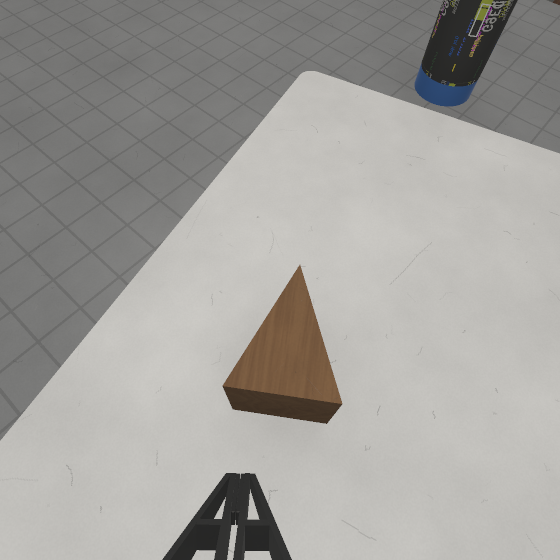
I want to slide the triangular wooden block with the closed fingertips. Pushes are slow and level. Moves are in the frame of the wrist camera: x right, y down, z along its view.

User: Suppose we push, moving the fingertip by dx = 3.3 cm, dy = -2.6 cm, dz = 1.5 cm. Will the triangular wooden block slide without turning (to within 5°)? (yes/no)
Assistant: no
